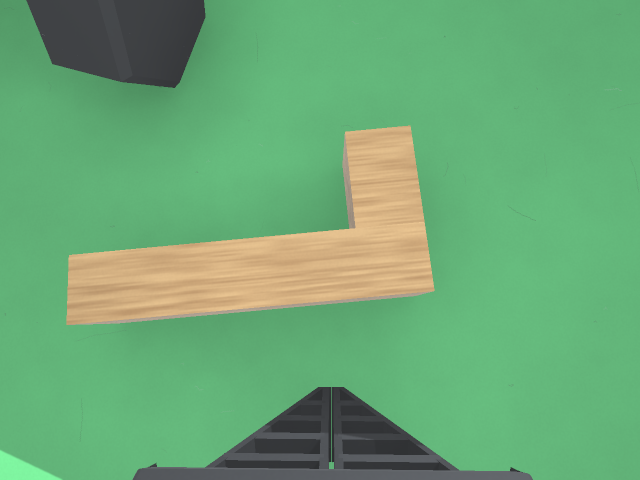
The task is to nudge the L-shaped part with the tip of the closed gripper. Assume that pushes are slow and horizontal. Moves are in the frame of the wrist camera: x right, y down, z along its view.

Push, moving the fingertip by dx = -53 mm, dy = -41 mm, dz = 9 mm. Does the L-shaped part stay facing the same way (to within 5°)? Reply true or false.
false

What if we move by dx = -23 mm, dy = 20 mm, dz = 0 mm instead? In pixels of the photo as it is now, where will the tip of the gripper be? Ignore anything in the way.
[264, 451]
